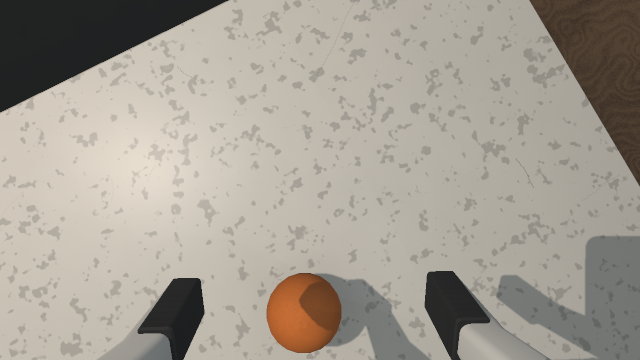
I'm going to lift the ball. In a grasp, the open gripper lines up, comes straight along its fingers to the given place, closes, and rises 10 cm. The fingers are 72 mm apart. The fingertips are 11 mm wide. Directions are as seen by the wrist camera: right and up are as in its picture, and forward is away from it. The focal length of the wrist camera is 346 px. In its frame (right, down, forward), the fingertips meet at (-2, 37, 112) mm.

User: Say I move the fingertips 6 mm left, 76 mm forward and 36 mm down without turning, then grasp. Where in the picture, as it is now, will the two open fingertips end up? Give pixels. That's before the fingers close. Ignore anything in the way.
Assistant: (239, 314) and (372, 310)

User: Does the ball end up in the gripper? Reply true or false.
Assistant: true
